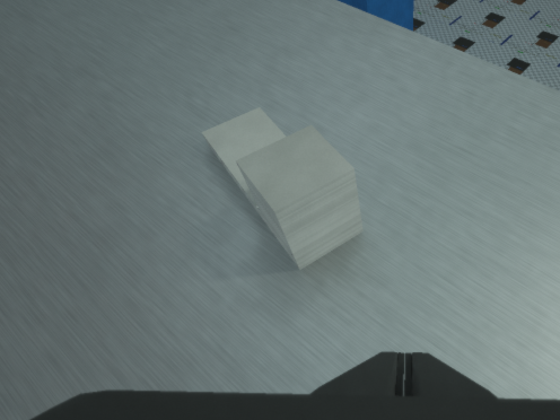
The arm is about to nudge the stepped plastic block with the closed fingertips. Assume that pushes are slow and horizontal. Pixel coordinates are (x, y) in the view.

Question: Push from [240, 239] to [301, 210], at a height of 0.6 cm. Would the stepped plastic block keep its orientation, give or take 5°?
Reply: No
